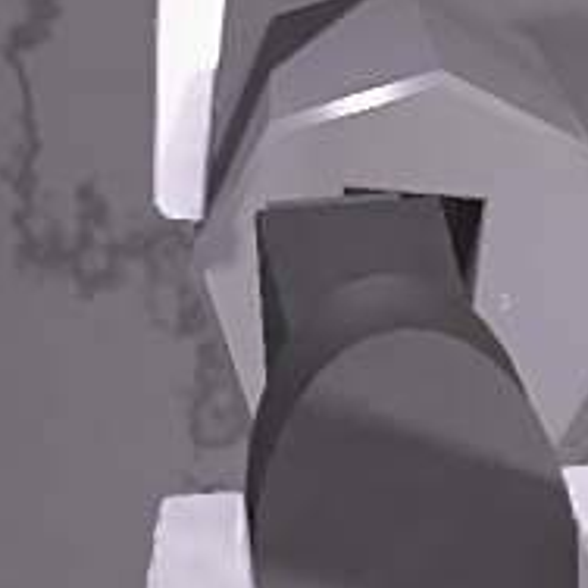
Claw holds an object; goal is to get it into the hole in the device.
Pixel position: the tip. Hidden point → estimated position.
(335, 283)
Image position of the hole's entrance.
(403, 290)
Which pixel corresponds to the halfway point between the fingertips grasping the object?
(398, 532)
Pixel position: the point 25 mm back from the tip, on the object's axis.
(355, 361)
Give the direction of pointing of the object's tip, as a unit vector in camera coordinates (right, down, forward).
[-0.01, -0.26, 0.97]
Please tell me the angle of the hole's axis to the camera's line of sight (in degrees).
19
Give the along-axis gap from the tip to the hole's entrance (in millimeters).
20
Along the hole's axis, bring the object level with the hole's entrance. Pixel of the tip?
(330, 229)
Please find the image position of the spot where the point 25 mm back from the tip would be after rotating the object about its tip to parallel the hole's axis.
(342, 367)
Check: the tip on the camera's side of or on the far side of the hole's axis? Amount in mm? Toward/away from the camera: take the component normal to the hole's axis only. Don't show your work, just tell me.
9 mm to the camera's side
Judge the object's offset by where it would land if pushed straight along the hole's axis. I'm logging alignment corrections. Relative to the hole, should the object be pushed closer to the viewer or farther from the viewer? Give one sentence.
It should be pushed farther from the viewer.
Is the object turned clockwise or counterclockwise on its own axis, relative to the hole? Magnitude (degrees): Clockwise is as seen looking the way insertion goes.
9° counterclockwise
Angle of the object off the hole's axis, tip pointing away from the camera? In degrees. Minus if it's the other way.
1
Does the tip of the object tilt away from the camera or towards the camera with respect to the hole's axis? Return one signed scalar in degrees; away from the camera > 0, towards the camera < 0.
1
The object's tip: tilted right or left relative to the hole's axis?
Left
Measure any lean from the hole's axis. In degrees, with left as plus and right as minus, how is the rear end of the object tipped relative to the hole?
-3°
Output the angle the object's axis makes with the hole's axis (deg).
3
